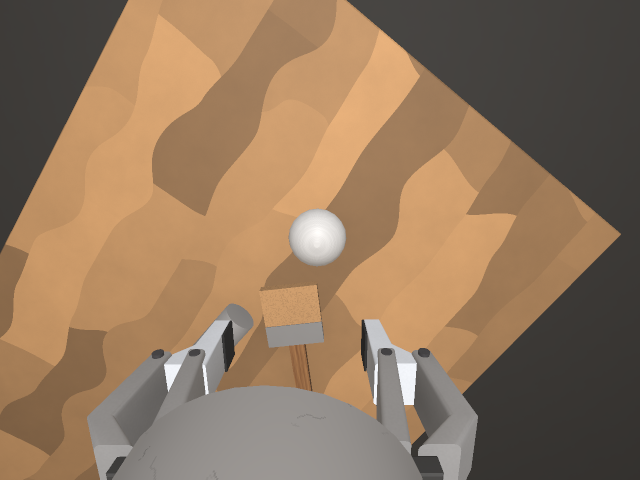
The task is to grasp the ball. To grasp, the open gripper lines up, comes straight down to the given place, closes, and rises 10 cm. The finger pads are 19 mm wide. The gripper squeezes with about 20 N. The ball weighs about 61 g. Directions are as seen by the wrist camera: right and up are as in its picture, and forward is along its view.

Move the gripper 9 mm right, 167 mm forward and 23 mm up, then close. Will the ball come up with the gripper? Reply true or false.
false

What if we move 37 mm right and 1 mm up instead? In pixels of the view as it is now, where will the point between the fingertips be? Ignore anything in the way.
(370, 336)

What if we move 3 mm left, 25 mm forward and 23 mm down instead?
(295, 364)

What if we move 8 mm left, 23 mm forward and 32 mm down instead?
(287, 381)

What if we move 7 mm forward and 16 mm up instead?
(298, 302)

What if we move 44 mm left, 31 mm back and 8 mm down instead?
(186, 377)

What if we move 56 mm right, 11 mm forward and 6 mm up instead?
(401, 319)

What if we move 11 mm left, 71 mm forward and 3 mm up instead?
(289, 304)
